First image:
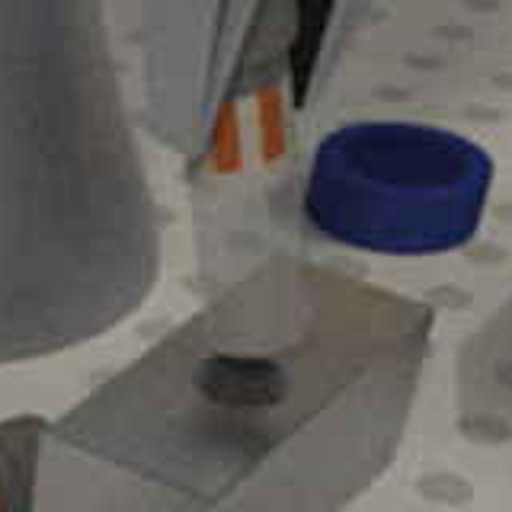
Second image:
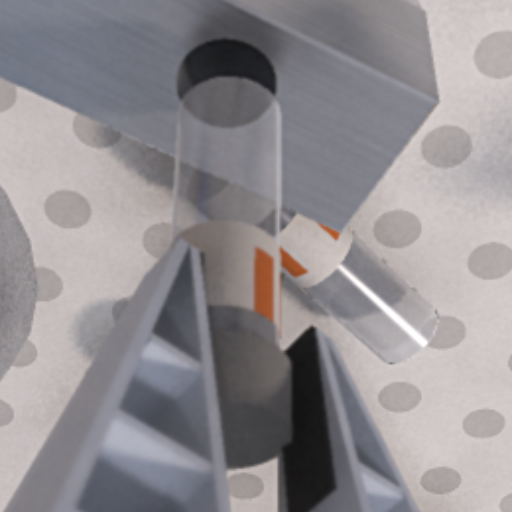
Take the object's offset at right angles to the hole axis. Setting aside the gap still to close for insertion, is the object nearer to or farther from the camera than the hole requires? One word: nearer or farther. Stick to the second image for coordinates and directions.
nearer
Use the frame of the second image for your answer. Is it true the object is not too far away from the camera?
Yes
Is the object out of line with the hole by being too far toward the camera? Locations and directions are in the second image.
Yes
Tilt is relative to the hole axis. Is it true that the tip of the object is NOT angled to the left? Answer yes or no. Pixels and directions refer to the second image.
no
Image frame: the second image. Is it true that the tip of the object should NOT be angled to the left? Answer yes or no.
yes
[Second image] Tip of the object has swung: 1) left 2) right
1
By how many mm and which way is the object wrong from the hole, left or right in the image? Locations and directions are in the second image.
0.8 mm right
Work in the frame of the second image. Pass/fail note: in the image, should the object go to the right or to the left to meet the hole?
To the left
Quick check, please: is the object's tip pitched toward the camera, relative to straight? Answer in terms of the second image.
Yes
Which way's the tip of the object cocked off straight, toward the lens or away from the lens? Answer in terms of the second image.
Toward
